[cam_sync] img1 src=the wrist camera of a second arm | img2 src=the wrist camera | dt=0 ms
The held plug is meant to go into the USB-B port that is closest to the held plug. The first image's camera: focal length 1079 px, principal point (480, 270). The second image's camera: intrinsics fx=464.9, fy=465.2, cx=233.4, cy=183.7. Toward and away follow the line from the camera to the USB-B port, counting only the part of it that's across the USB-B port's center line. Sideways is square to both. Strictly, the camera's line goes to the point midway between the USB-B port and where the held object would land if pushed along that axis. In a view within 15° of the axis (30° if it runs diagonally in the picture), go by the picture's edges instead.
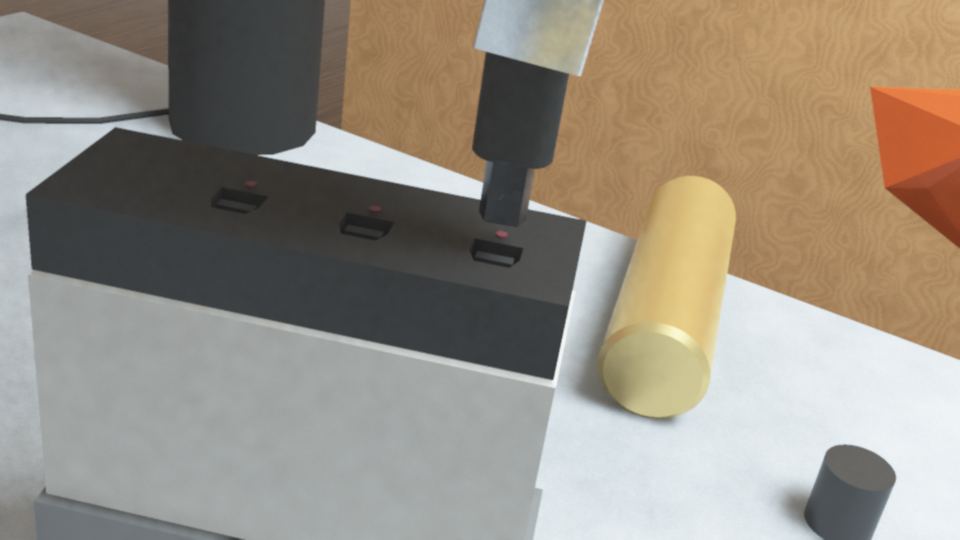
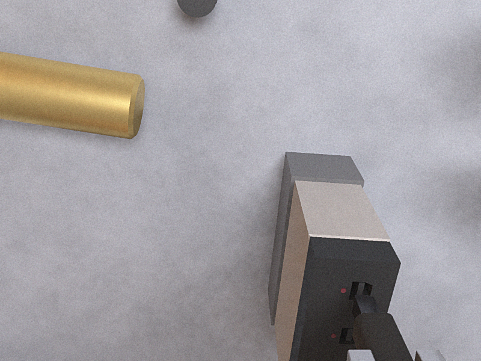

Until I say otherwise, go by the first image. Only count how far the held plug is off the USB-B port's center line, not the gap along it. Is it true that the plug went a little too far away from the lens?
Yes
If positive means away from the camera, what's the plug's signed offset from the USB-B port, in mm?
+0.9 mm
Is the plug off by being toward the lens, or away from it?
Away from the lens, 0.9 mm.
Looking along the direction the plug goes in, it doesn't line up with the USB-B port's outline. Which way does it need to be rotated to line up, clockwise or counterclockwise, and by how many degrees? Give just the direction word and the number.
clockwise 4
